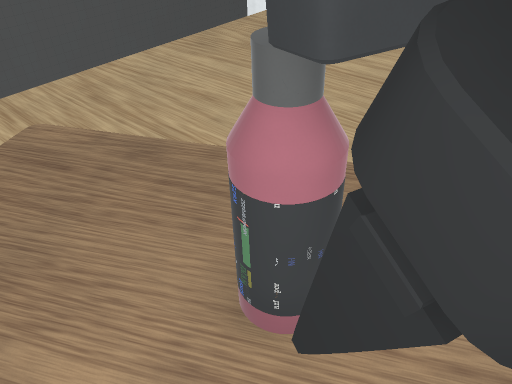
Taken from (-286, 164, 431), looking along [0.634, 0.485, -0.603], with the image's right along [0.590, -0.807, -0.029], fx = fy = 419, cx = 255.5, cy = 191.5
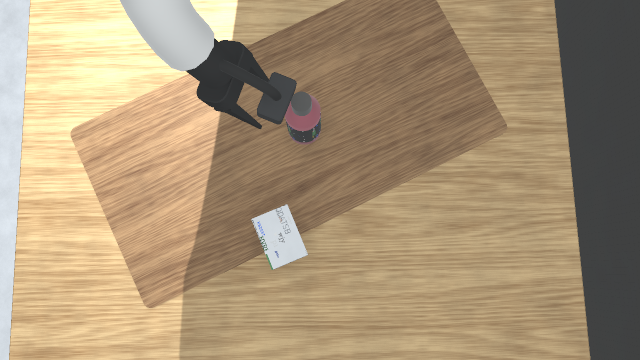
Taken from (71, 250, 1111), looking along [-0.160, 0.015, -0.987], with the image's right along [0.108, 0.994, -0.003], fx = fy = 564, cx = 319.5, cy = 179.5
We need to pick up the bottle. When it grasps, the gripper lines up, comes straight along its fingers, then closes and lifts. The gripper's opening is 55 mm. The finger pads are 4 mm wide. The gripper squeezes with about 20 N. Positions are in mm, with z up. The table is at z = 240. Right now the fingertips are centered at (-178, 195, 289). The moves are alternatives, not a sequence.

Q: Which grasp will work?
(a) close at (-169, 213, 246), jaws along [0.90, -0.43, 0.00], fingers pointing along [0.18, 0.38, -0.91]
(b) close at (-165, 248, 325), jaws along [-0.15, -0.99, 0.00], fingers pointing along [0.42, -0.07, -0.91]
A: (b)

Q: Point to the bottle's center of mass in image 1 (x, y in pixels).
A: (285, 212)
